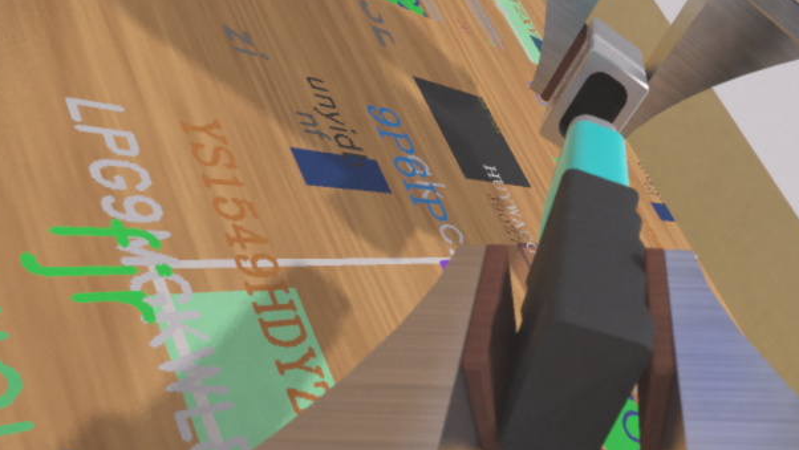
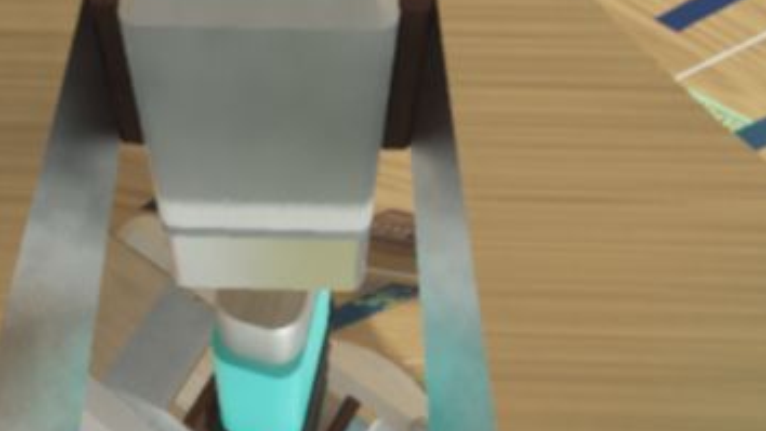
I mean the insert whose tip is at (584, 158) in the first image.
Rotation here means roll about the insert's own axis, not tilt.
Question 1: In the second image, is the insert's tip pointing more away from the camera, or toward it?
Toward

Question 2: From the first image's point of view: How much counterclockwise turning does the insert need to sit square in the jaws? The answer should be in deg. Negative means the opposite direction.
18.6
